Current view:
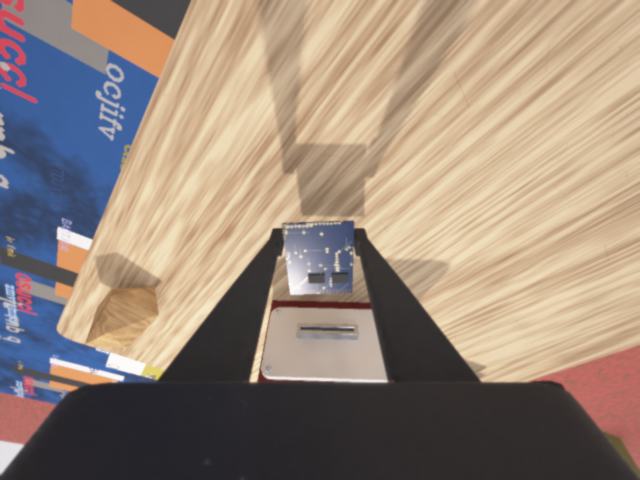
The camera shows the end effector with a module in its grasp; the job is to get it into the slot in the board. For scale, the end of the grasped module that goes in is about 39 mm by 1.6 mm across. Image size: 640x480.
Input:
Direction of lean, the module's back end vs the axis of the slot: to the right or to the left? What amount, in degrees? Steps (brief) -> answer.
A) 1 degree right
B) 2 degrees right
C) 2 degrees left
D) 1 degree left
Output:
Leading end at [321, 293]
50 mm back along its center line: [318, 226]
If it were straight, that would be at [321, 232]
The difference has a component of 3.3 px to the left
At about 1.88 px/mm, that's 3.3 / 1.88 = 1.8 mm
Its back end leans asin(1.8 / 50) = 2° that way, so its leading end points to the right
Final answer: C
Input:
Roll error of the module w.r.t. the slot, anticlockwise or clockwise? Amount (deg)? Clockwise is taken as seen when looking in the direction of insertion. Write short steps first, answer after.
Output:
Across its leading end, its midline runs from [290, 293] to [352, 292]
Matched to the slot, that would run from [290, 293] to [352, 293]
So it's rolled about 2° anticlockwise
Final answer: 2 degrees anticlockwise
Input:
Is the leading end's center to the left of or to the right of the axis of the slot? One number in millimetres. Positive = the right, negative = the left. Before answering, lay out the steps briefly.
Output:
Leading end at [321, 293], slot at [327, 328]
Gap along the axis ≈ 50.0 mm
Pushed straight in, it lands at [321, 335]
Its miss has a component of 5.5 px to the left
Scale that way ≈ 1.34 px/mm
Offset = 5.5 / 1.34 = 4.1 mm
Final answer: -4.1
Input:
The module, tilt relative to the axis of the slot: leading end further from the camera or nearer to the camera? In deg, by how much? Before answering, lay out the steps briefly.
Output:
If it were straight, the module would be seen about 39° from end-on
It's seen about 46° from end-on
Its back end leans 46 - 39 = 7° further from the camera, so its leading end points nearer to the camera
Final answer: 7 degrees nearer
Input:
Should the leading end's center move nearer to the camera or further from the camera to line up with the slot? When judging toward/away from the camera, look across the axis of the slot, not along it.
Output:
further
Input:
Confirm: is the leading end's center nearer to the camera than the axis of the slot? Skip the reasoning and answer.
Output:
yes
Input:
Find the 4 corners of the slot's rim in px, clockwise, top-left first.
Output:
[300, 326], [353, 327], [353, 330], [300, 329]
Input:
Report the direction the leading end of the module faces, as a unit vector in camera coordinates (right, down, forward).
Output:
[0.04, 0.83, 0.56]
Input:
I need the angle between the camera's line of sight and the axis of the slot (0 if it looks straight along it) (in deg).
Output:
32
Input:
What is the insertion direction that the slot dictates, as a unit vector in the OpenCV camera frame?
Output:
[0.01, 0.76, 0.66]
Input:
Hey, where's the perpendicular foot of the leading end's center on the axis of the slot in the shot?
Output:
[327, 285]
